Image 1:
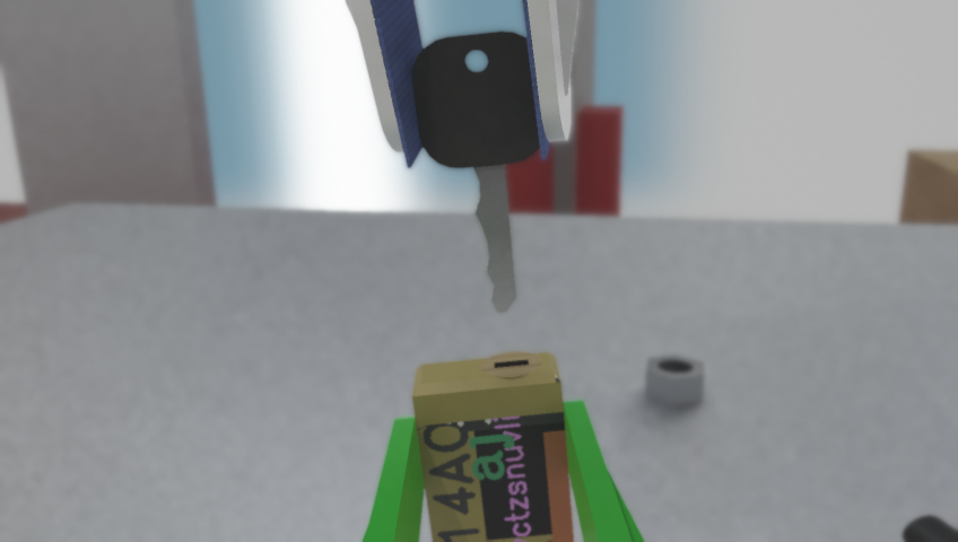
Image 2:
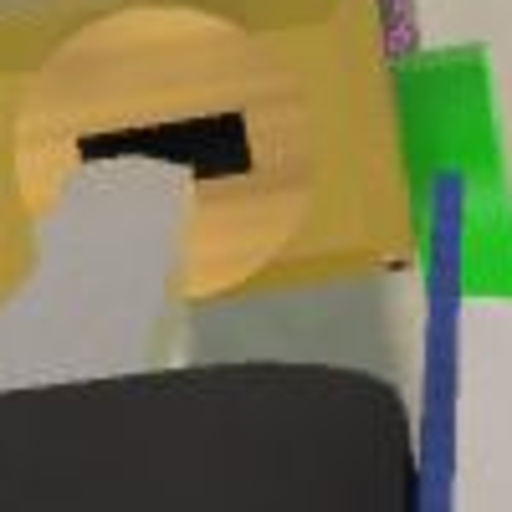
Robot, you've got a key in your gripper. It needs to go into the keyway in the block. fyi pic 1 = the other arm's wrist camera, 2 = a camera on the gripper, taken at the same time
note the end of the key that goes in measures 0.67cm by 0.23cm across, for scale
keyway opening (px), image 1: [511, 363]
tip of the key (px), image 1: [501, 310]
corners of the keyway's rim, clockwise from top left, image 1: [494, 363], [528, 359], [529, 364], [494, 368]
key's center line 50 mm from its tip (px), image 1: [476, 59]
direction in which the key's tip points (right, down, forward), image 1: [0.10, 0.94, 0.32]
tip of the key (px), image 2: [115, 186]
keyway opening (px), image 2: [165, 154]
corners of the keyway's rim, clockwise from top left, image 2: [75, 137], [242, 110], [254, 171], [88, 198]
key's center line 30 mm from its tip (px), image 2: [42, 431]
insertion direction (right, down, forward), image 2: [-0.03, -0.29, 0.96]
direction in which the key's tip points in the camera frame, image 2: [-0.03, -0.32, 0.95]
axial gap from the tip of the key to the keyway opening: 11.3 mm
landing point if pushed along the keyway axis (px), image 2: [137, 121]
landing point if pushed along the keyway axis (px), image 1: [506, 361]
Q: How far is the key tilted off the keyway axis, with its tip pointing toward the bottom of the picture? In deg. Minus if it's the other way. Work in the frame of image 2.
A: -1
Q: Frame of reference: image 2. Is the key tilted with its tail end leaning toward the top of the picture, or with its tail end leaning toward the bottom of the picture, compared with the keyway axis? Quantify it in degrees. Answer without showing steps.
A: down, 1°
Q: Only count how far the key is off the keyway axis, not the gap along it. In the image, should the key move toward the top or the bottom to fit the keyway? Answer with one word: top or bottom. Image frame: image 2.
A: bottom
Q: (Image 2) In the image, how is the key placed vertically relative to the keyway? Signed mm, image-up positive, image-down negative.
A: +1.4 mm
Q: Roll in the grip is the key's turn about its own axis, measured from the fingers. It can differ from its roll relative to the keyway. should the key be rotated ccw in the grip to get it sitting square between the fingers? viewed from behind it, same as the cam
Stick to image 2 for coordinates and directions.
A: no
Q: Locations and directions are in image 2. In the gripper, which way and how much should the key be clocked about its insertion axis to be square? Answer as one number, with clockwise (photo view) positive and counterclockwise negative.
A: 11°
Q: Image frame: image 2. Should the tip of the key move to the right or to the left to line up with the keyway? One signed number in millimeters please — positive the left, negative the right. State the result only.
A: -1.1
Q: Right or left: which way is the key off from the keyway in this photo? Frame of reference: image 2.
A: It's off to the left.
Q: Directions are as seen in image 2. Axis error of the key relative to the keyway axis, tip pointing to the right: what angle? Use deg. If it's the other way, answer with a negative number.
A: 0
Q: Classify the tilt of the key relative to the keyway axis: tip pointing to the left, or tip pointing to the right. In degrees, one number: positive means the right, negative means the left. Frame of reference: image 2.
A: 0
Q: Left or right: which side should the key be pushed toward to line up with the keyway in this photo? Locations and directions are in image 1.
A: right
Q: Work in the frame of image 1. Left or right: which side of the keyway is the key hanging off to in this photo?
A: left
